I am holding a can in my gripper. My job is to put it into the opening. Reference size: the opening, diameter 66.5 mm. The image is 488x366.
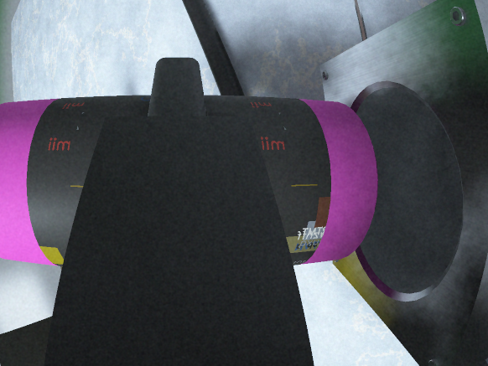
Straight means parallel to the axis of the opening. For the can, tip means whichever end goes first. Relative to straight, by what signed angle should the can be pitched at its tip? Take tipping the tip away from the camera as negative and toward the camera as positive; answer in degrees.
+7.8°
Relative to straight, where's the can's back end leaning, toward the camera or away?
It's leaning toward the camera.
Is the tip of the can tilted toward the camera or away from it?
away
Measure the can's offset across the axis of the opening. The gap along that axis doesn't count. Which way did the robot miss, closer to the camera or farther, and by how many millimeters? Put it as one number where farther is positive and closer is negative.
+26.2 mm
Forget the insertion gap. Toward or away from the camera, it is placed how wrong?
Too far away from the camera
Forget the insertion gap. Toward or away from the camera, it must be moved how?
Toward the camera
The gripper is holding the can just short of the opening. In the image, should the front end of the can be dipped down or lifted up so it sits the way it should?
up
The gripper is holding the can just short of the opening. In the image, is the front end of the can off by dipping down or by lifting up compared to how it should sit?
down
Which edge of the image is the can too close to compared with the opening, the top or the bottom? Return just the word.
top
